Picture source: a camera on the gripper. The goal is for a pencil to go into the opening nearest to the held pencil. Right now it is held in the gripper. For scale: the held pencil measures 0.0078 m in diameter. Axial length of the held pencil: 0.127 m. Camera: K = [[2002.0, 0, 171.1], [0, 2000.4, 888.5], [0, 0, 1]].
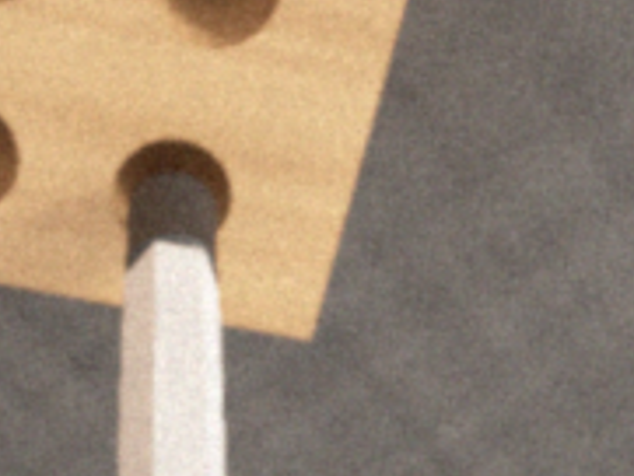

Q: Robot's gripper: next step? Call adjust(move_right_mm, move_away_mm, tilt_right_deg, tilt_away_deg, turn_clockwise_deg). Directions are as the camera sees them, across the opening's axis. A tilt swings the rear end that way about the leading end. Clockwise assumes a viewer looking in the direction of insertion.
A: adjust(0.0, -0.5, 0, 0, 0)
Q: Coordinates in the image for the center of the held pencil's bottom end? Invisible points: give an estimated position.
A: (171, 209)
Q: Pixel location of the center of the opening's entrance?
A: (171, 197)
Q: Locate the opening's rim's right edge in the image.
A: (232, 197)
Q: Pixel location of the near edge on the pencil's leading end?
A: (171, 178)
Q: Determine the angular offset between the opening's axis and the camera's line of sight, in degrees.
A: 27°
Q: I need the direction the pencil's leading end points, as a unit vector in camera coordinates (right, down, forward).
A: [0.00, -0.72, 0.70]
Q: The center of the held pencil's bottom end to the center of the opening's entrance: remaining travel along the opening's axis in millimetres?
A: 1 mm
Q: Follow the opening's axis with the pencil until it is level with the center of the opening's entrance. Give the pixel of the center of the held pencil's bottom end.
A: (171, 202)
